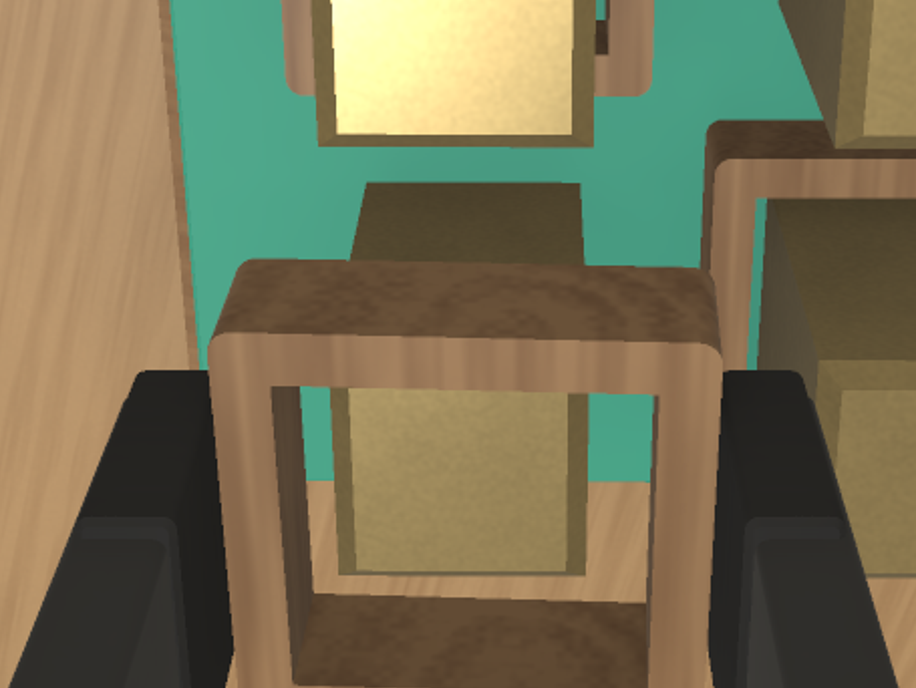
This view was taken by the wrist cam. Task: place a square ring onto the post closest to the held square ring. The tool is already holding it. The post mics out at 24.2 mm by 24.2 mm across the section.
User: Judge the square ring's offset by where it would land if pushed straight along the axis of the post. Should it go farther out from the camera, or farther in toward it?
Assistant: Farther out from the camera, 11.8 mm.
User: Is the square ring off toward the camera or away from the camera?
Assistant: toward the camera
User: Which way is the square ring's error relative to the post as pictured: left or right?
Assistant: Right
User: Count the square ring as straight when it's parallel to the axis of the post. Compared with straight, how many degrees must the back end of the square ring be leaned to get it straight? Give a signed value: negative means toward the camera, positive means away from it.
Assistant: -3°
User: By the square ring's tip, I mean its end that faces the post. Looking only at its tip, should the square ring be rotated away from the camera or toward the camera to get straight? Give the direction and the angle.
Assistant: Away from the camera, 3°
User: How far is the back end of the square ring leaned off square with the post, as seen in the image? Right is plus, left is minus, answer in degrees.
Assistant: -2°
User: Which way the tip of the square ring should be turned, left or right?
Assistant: It should be turned to the left.
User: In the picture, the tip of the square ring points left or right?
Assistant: right
